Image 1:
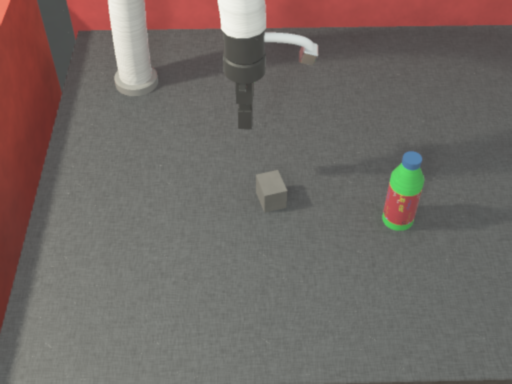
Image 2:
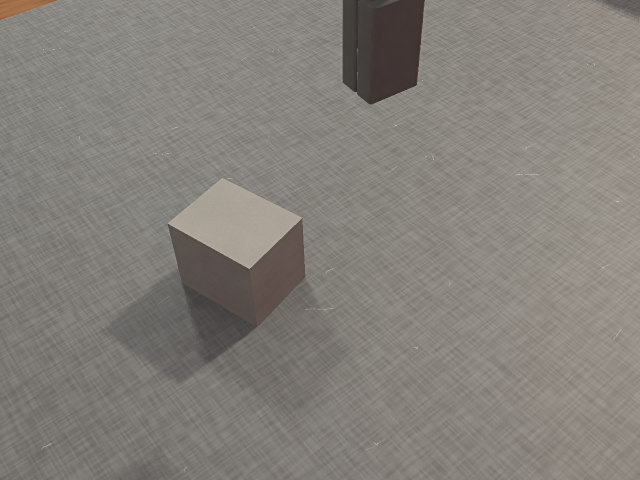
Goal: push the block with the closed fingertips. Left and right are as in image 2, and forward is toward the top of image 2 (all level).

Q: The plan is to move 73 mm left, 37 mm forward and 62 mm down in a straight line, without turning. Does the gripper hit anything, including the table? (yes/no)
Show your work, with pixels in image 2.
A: Path of the gripper's tip: [379, 83] to [222, 149]
Height above the table: 133 mm to 71 mm
Nothing is in the way.
Answer: no
